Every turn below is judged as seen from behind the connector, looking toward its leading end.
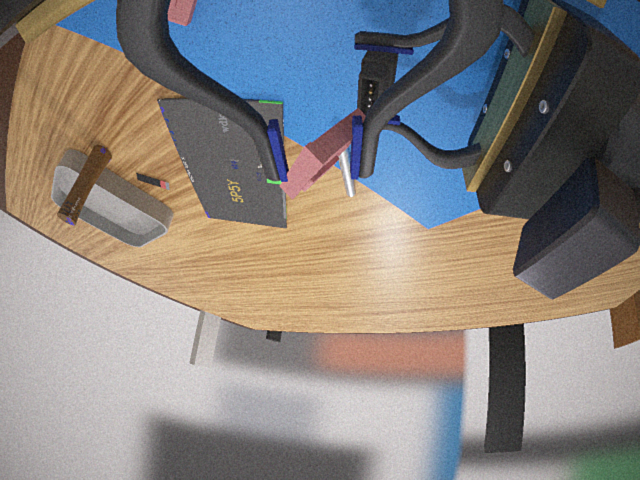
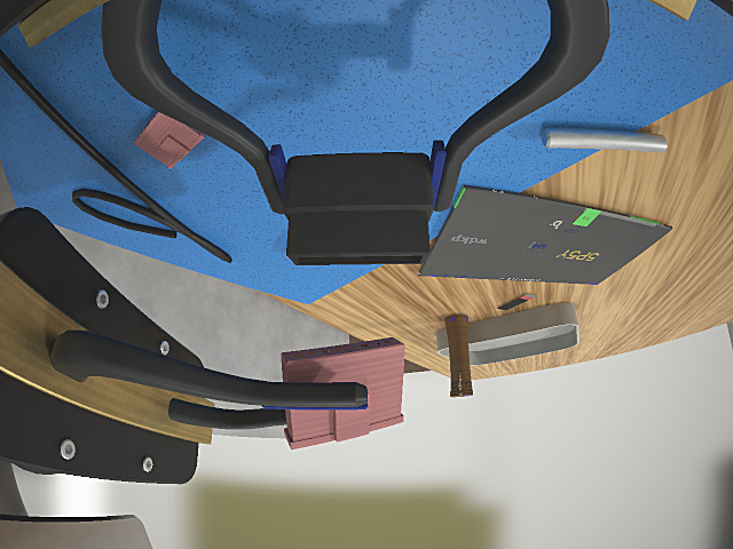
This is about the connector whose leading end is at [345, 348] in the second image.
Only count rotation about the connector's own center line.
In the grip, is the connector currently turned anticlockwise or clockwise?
Clockwise
